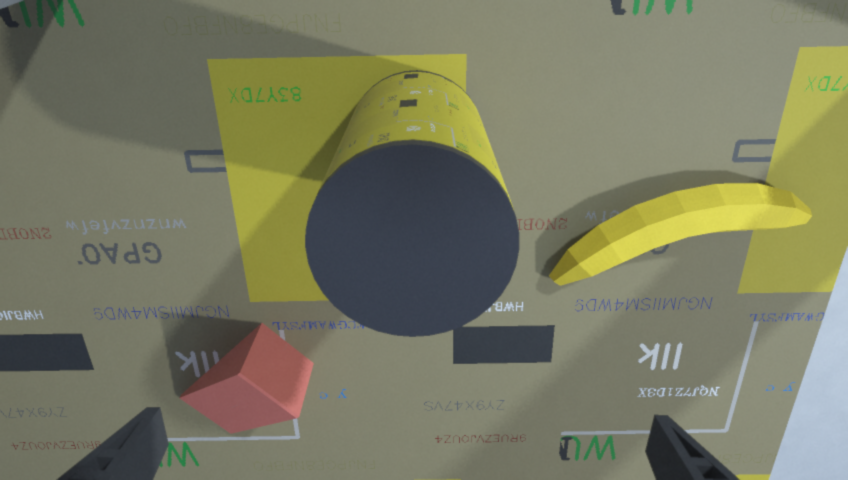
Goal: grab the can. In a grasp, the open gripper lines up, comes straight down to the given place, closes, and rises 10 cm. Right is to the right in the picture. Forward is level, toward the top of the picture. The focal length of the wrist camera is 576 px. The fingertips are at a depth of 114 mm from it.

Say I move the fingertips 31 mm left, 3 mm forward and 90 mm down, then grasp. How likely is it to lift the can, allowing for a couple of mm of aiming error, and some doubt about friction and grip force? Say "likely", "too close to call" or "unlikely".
unlikely

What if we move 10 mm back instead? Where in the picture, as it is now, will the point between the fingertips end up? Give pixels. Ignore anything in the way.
(408, 467)

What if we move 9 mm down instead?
(409, 398)

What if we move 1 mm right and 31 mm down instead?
(416, 336)

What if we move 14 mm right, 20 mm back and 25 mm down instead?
(465, 416)
